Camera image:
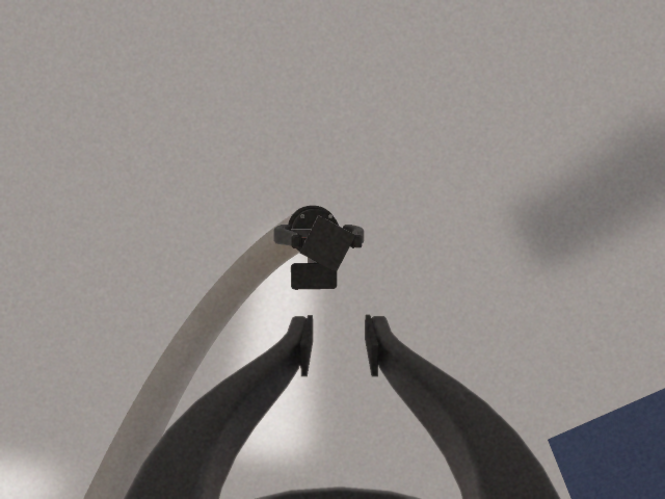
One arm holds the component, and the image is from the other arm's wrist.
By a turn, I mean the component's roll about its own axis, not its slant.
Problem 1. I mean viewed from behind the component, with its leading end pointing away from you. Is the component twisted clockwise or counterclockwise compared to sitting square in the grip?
counterclockwise
